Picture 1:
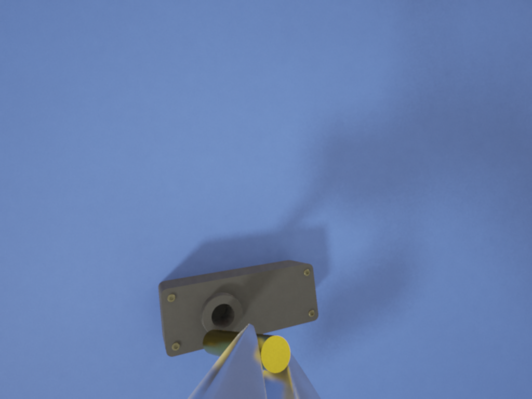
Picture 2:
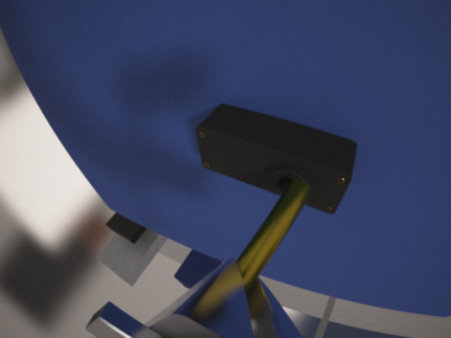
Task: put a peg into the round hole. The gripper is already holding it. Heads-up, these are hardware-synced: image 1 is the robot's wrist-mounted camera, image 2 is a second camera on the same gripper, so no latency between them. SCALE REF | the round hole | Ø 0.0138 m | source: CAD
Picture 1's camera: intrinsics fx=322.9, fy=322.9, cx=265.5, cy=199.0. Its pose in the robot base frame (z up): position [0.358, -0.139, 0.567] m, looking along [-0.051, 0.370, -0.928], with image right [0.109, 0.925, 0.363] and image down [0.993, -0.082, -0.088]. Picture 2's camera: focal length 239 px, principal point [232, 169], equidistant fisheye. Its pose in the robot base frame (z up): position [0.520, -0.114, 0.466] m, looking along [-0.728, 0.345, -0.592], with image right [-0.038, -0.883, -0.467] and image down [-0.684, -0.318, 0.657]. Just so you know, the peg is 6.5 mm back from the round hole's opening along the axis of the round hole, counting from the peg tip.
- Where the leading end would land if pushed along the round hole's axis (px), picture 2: [304, 178]
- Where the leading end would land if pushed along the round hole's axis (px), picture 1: [211, 338]
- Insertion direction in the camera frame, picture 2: [0.47, -0.66, 0.59]
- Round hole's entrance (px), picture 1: [223, 315]
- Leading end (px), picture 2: [301, 186]
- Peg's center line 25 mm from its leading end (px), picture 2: [276, 225]
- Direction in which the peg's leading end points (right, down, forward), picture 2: [0.58, -0.72, 0.37]

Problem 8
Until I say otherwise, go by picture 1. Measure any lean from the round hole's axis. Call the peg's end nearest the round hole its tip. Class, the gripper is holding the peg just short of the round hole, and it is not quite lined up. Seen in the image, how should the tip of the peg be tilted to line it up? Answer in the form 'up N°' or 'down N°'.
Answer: up 13°

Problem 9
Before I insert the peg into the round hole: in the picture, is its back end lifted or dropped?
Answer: Lifted
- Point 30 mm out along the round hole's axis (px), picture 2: [268, 227]
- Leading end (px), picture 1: [213, 341]
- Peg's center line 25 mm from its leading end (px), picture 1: [231, 345]

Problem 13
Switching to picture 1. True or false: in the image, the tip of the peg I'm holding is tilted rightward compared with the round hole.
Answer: False

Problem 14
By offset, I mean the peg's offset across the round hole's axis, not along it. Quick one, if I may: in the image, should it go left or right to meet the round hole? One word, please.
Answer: right
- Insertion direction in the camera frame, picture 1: [-0.36, 0.09, 0.93]
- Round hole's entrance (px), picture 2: [288, 186]

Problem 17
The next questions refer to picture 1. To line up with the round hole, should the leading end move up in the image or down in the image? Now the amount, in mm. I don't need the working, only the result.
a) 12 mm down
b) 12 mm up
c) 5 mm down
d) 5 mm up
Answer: b

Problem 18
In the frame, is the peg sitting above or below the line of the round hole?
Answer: Below
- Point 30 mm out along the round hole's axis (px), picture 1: [237, 330]
